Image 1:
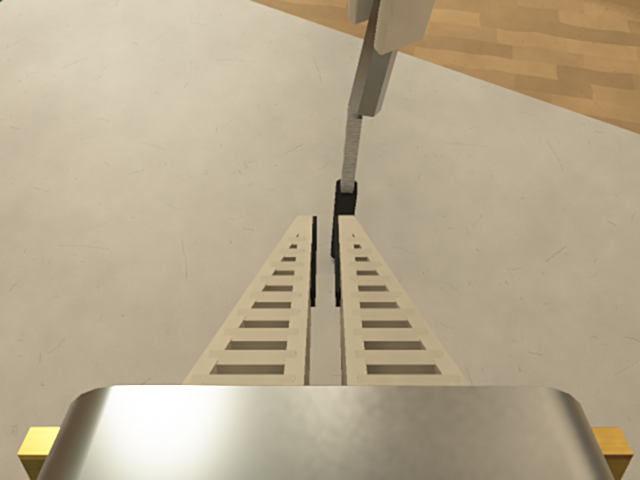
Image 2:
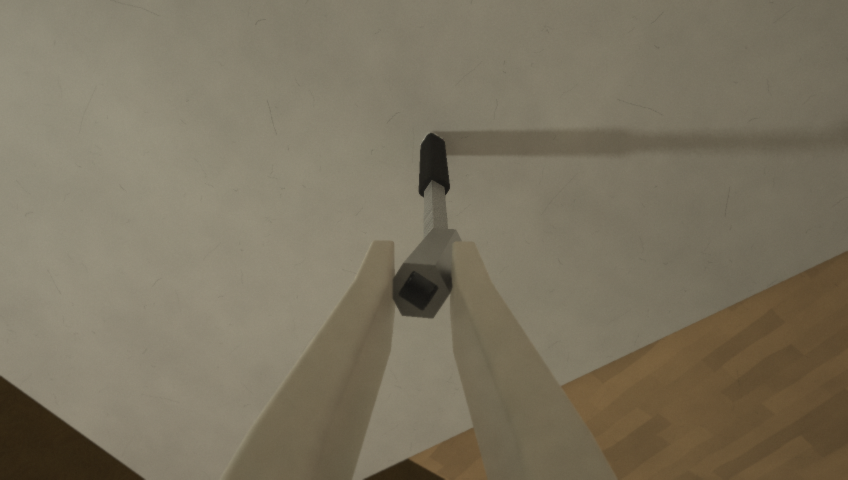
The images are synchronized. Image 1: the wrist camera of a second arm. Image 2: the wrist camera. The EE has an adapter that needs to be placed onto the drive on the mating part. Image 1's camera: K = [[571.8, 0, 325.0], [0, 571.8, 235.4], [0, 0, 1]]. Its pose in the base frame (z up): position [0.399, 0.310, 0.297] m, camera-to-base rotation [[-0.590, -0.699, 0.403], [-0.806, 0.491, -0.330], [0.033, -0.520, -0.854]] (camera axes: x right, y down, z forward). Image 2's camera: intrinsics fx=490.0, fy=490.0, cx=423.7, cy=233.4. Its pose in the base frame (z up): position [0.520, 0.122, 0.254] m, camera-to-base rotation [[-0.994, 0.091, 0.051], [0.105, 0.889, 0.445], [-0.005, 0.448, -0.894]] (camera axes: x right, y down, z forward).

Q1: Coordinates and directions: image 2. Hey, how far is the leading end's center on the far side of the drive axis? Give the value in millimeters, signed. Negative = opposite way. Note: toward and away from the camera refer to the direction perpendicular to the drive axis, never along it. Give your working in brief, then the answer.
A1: Image 2: leading end at x=443, y=247, drive at x=436, y=251
Image 1: leading end at x=364, y=108, drive at x=354, y=113
Let g be the gap along the axis, d the offset away from image 2's camera, and s the offset to the right in image 2
s ≈ 2.3 mm
In image 2 it looks -1.0 mm out along the axis: 0.48 g + 0.88 d - 0.01 s = -1.0
In image 1 it looks 2.1 mm out along the axis: 0.69 g - 0.46 d - 0.56 s = 2.1
Solving: g = 3.1 mm, d = -2.8 mm
Final answer: -2.8

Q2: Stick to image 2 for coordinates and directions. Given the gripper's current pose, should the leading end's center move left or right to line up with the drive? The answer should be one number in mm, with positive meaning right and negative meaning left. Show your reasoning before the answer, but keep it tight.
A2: Leading end at x=443, y=247, drive at x=436, y=251
Gap along the axis ≈ 3.1 mm
Pushed straight on, it lands at x=443, y=243
Its miss has a component of 7.4 px right
Scale that way ≈ 3.2 px/mm
Offset = 7.4 / 3.2 = 2.3 mm
Final answer: -2.3

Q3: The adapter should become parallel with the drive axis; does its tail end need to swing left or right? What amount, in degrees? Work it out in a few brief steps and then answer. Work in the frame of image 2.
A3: Leading end at x=443, y=247
30 mm back along its center line: x=428, y=273
If it were straight, that would be at x=447, y=304
The difference has a component of 17.3 px left
At about 4.03 px/mm, that's 17.3 / 4.03 = 4.3 mm
Its tail end leans asin(4.3 / 30) = 8° that way, so its leading end points right
Final answer: Right, 8°

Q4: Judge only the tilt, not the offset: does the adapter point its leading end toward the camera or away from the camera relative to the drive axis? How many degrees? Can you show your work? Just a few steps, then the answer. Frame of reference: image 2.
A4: Leading end at x=443, y=247
30 mm back along its center line: x=428, y=273
If it were straight, that would be at x=447, y=304
The difference has a component of 28.6 px toward the camera
At about 3.4 px/mm, that's 28.6 / 3.4 = 8.4 mm
Its tail end leans asin(8.4 / 30) = 16° that way, so its leading end points away from the camera
Final answer: Away, 16°
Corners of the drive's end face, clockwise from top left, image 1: x=347, y=107, x=362, y=107, x=362, y=119, x=347, y=118
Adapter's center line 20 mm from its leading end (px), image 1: x=375, y=64
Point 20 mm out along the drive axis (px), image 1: x=358, y=77
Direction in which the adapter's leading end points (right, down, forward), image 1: [-0.19, 0.72, 0.66]
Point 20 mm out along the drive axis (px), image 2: x=437, y=286
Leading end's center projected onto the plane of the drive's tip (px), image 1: x=363, y=114

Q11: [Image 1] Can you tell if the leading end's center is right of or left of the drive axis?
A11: Right

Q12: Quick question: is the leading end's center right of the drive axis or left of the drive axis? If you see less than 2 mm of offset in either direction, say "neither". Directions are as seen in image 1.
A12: Right
